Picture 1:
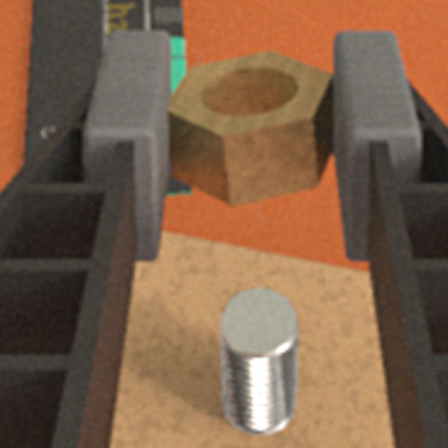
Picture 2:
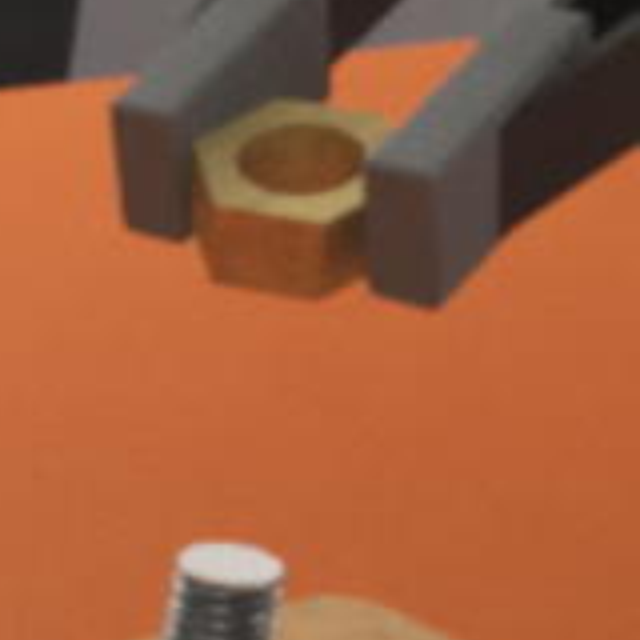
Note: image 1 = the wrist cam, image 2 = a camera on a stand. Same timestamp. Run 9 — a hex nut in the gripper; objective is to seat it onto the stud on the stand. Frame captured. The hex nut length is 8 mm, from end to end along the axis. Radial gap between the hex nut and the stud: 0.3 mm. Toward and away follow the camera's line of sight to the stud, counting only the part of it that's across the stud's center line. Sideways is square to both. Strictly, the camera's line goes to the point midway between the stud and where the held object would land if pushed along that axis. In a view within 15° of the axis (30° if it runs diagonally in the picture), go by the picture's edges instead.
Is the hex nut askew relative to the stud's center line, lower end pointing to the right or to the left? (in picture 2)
right
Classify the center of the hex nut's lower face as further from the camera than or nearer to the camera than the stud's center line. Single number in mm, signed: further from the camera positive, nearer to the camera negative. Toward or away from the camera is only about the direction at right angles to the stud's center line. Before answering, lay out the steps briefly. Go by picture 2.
Picture 2: lower end at [294, 241], stud at [231, 562]
Picture 1: lower end at [255, 160], stud at [259, 320]
Let g be the gap along the axis, d the offset away from picture 2's camera, and s the offset to the right in picture 2
s ≈ 0.2 mm
In picture 2 it looks 28.3 mm out along the axis: 0.93 g + 0.38 d = 28.3
In picture 1 it looks 16.5 mm out along the axis: 0.52 g - 0.75 d - 0.41 s = 16.5
Solving: g = 30.8 mm, d = -0.8 mm
So: -0.8
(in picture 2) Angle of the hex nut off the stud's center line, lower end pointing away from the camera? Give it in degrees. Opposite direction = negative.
21
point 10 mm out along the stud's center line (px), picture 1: [259, 274]
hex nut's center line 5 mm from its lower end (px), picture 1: [251, 119]
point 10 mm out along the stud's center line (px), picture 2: [250, 462]
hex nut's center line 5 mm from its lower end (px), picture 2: [298, 193]
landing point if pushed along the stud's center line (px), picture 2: [232, 566]
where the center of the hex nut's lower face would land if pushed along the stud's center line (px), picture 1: [255, 315]
